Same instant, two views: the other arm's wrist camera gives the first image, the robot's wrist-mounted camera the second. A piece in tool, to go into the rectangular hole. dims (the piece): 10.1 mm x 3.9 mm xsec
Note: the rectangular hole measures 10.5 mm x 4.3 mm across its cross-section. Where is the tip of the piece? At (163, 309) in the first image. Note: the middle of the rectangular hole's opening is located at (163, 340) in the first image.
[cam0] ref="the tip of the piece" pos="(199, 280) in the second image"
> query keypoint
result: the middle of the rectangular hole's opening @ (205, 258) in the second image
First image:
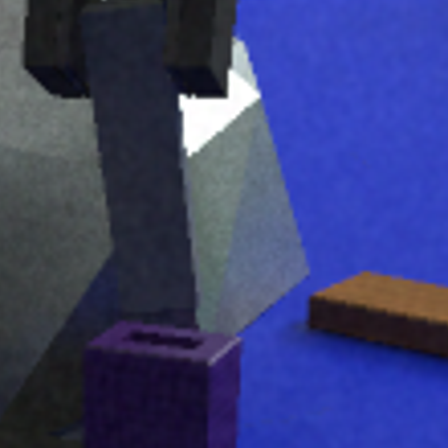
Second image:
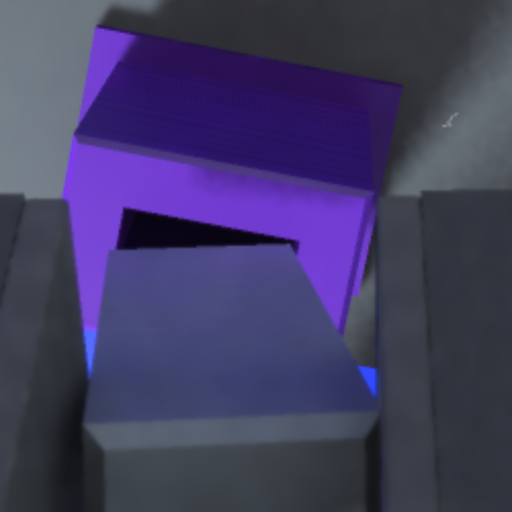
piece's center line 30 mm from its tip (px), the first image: (134, 83)
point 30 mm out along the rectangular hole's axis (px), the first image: (169, 106)
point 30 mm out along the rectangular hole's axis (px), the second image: (148, 486)
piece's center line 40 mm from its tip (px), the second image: (236, 479)
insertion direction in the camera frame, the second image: [-0.01, -0.18, 0.98]
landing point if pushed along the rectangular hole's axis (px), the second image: (205, 256)
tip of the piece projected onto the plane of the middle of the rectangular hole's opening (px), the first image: (162, 340)

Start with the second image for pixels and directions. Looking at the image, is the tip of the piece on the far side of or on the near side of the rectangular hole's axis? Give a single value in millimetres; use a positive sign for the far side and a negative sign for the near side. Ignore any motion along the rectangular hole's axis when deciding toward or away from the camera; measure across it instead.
-0.2

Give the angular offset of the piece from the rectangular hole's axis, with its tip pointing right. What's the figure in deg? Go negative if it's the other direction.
-4

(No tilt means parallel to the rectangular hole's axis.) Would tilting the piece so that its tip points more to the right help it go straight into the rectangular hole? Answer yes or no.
yes

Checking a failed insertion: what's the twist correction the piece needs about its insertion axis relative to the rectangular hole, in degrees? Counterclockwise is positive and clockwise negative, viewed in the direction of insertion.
-12°

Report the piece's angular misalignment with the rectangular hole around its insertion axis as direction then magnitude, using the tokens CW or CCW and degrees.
CCW 12

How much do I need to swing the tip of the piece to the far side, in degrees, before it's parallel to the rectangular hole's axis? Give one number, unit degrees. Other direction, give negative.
-11

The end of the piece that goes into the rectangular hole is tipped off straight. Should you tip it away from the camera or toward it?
toward

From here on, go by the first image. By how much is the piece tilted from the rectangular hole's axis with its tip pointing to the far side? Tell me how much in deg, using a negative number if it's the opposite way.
8

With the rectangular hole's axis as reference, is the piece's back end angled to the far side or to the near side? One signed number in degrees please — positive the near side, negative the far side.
8
